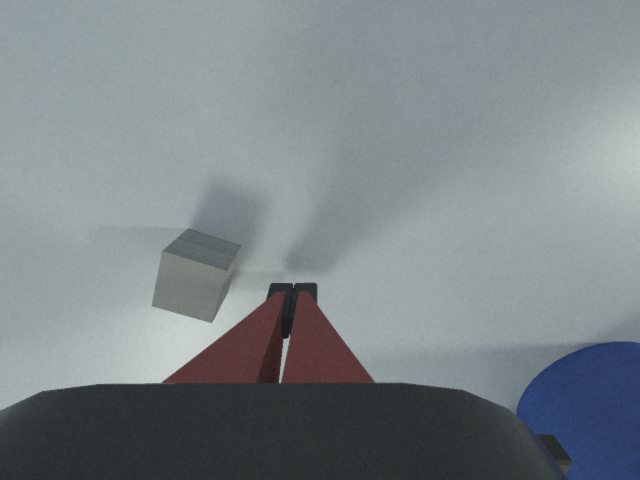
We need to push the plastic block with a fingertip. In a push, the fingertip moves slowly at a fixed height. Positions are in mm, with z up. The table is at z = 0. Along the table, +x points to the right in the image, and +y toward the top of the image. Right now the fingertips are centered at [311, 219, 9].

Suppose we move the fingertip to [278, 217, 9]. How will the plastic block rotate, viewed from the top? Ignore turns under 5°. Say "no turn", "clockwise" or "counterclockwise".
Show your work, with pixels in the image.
The push goes from [294, 291] to [213, 295].
In the image, it goes mostly left.
The center of mass is at [199, 273].
The push's line passes below the center of mass.
Pushing left, below the center of mass, turns it clockwise.
Answer: clockwise

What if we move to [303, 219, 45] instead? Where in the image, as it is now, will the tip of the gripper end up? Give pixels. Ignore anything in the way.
[260, 355]

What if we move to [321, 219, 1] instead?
[318, 282]
